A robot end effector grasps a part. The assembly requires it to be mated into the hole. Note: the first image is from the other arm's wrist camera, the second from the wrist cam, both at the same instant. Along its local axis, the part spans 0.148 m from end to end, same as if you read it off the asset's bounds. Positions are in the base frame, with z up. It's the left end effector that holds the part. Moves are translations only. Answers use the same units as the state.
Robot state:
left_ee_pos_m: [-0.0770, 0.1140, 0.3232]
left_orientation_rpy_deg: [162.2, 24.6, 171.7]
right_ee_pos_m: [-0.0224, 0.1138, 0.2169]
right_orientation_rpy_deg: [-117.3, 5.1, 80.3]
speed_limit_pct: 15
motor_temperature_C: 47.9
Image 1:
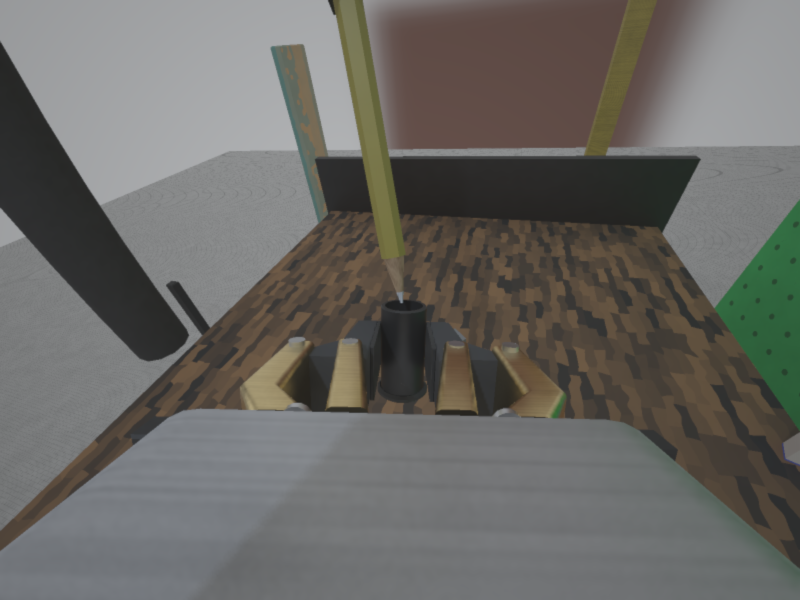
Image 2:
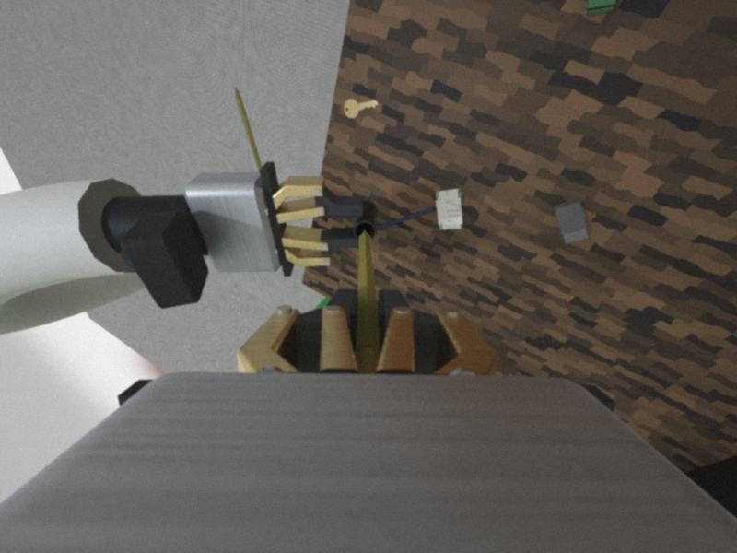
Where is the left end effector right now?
[-0.0770, 0.1140, 0.3232]
